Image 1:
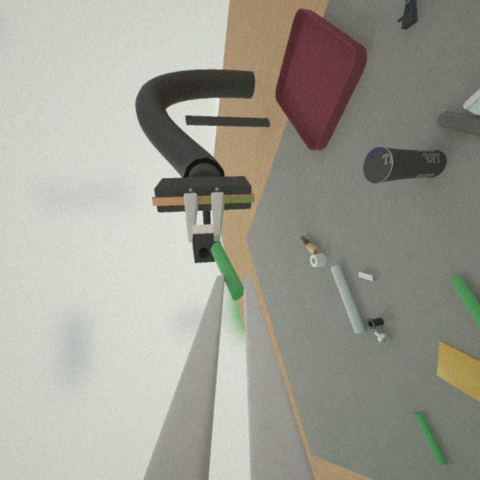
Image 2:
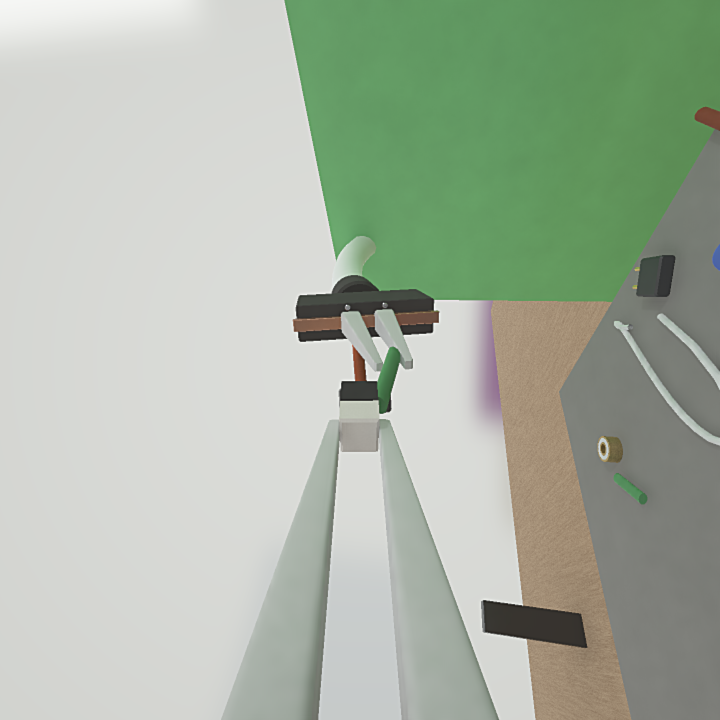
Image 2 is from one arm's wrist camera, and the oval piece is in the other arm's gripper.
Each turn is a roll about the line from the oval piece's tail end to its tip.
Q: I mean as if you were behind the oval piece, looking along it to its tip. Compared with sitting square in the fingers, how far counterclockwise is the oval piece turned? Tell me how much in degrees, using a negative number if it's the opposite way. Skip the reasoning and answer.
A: -21
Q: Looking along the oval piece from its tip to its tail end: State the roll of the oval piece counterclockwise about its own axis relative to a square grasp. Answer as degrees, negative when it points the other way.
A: 21
